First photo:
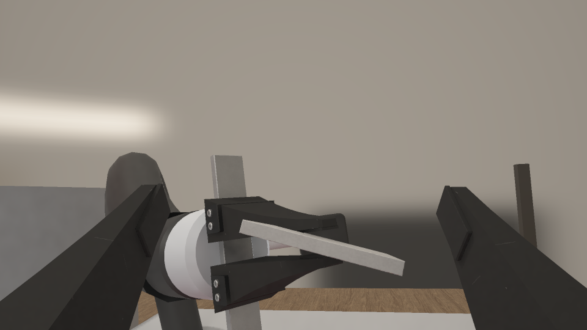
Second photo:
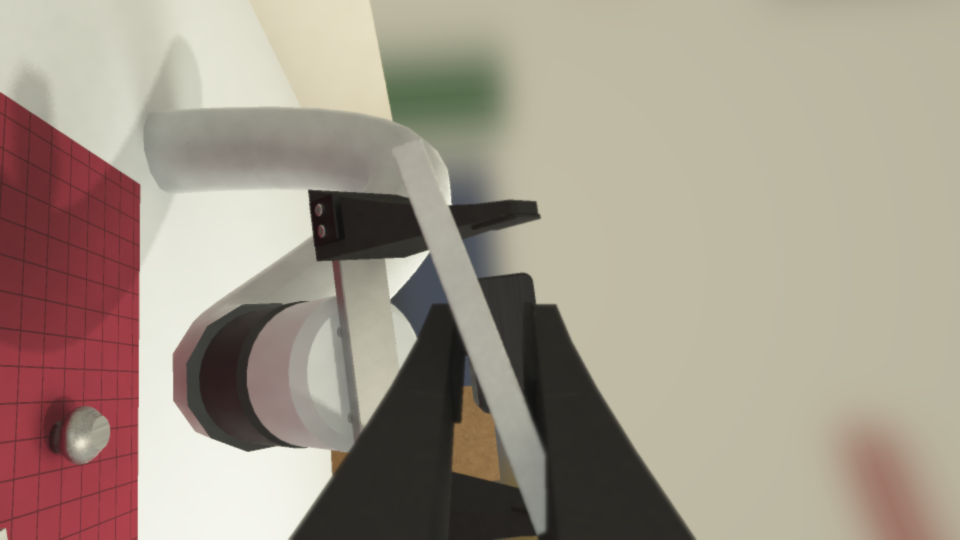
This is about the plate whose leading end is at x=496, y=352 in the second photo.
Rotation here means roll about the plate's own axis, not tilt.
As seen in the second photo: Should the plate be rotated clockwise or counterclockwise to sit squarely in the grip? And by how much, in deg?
clockwise, 22 degrees
